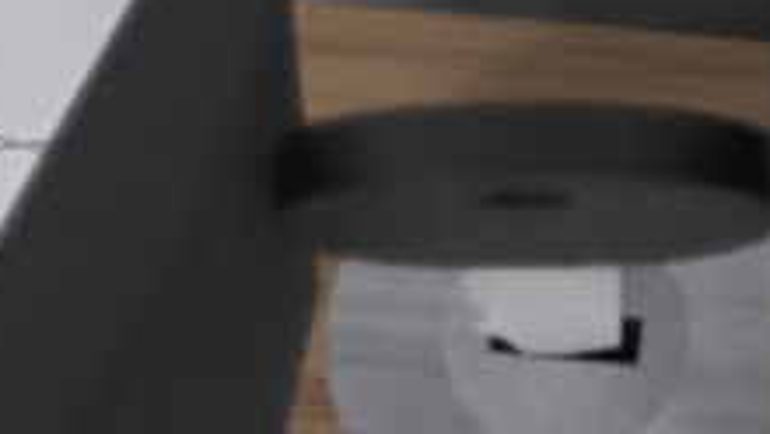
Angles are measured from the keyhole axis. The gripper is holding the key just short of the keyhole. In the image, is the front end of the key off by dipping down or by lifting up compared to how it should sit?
up
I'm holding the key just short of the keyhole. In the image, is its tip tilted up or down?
Up
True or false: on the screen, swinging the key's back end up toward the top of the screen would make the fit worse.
False
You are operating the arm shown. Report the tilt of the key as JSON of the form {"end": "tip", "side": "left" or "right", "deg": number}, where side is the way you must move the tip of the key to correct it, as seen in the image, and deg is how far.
{"end": "tip", "side": "right", "deg": 3}
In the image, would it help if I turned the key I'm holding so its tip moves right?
Yes
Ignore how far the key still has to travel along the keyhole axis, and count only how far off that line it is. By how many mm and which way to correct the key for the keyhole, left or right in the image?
1 mm right
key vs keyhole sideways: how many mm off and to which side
1 mm, left
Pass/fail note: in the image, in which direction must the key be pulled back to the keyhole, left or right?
Right
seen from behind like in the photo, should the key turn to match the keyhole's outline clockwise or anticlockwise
clockwise
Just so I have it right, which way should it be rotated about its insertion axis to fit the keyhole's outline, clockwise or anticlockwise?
Clockwise
